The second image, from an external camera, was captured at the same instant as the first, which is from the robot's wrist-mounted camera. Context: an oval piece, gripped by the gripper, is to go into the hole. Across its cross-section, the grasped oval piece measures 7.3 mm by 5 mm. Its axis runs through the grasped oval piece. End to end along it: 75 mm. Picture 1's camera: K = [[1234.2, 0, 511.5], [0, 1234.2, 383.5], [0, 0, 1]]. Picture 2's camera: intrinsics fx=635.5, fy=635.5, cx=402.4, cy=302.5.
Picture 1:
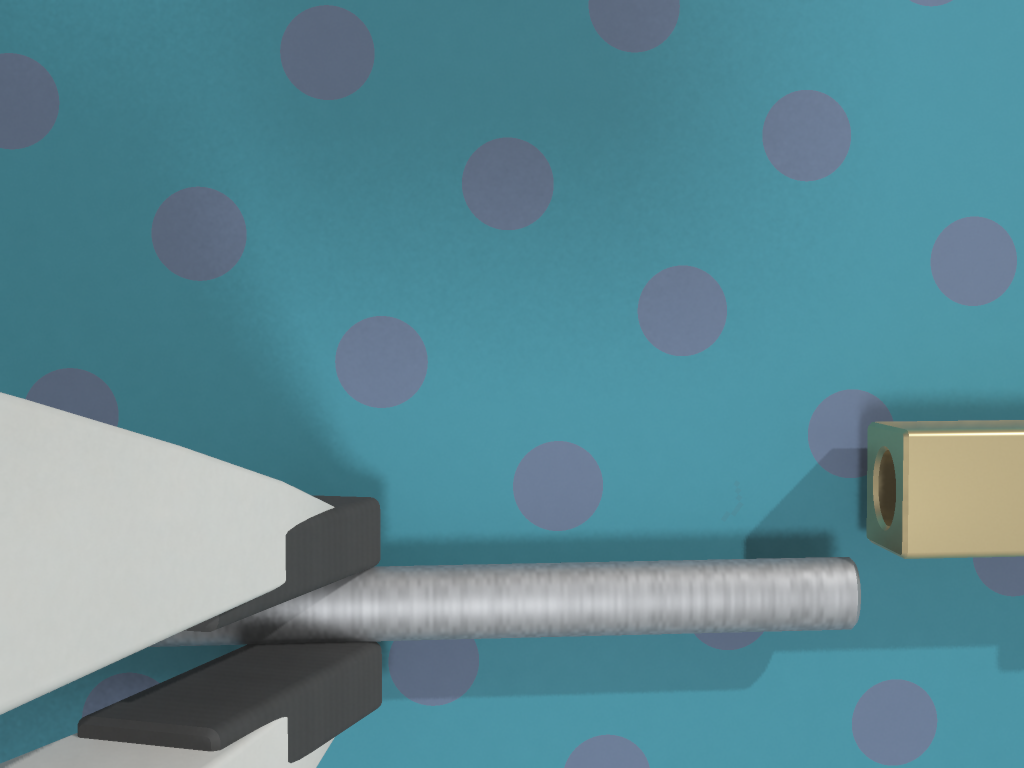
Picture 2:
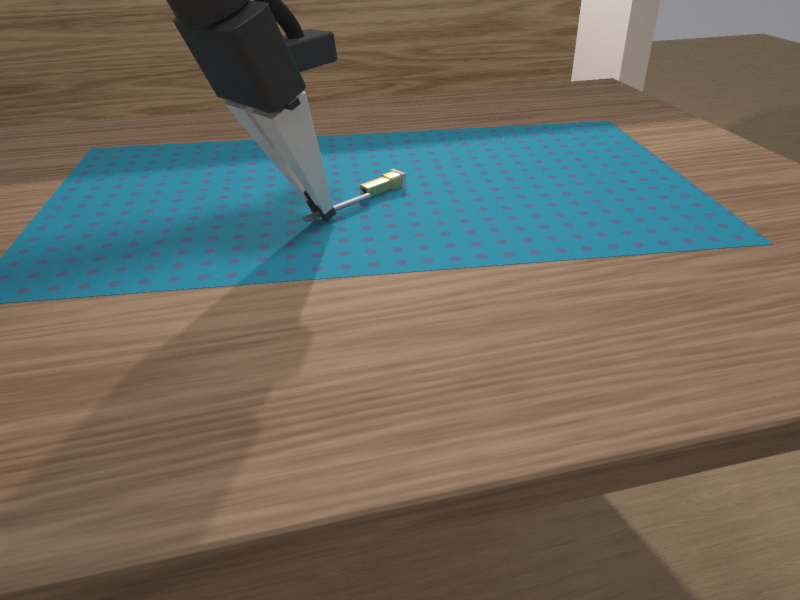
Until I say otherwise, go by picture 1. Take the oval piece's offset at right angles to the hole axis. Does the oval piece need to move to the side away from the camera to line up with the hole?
No

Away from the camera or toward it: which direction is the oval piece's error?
Away from the camera.

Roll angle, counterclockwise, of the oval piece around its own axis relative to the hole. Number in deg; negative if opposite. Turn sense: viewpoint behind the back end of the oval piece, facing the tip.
+2

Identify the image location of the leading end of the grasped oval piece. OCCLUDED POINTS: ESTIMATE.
(853, 593)

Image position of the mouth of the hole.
(884, 488)

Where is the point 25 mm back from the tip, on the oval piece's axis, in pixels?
(607, 598)

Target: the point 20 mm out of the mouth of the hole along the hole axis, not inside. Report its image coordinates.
(687, 491)

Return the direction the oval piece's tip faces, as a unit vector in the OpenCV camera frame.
[1.00, -0.01, 0.07]

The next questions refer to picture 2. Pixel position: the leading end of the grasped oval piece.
(368, 195)

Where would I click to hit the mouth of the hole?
(364, 191)

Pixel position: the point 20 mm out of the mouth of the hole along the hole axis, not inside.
(348, 197)

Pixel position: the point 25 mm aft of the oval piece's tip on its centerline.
(348, 203)

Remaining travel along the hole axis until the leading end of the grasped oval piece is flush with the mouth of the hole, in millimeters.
2.9 mm

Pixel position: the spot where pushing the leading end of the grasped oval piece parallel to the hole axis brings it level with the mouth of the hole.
(371, 194)

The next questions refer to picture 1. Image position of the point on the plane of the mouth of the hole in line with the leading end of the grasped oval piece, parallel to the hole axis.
(882, 592)
